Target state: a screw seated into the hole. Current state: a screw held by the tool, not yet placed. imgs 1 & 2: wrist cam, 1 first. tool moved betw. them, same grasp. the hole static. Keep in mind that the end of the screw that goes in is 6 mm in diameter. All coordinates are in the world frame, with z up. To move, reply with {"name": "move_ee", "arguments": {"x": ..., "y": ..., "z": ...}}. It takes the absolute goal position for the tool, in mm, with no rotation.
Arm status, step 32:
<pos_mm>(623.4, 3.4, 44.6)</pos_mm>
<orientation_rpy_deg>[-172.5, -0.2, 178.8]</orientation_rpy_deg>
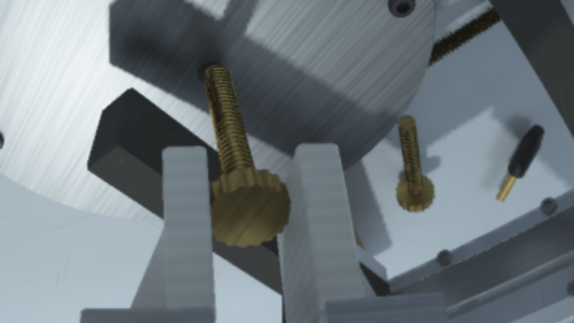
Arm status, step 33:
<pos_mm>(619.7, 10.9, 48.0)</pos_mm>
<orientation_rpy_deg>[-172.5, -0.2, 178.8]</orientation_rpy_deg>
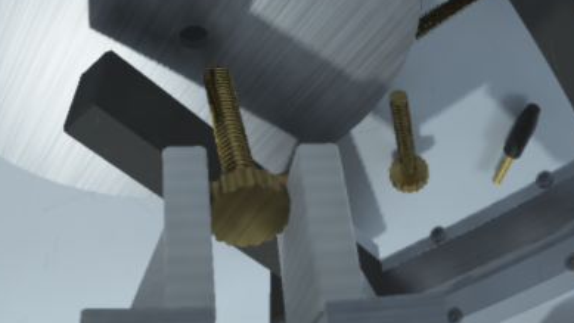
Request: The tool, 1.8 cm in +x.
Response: {"name": "move_ee", "arguments": {"x": 637.7, "y": 10.9, "z": 48.0}}
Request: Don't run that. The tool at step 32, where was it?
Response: (623.4, 3.4, 44.6)
